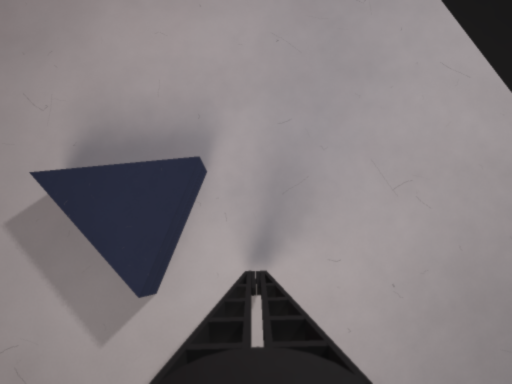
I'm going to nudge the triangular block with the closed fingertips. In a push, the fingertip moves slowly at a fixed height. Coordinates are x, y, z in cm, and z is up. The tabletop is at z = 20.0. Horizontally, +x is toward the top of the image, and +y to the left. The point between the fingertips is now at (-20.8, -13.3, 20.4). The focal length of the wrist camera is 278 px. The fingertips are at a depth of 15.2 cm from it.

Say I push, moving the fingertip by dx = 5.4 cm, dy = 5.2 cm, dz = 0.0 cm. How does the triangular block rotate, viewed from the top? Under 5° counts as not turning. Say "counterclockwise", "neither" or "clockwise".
counterclockwise
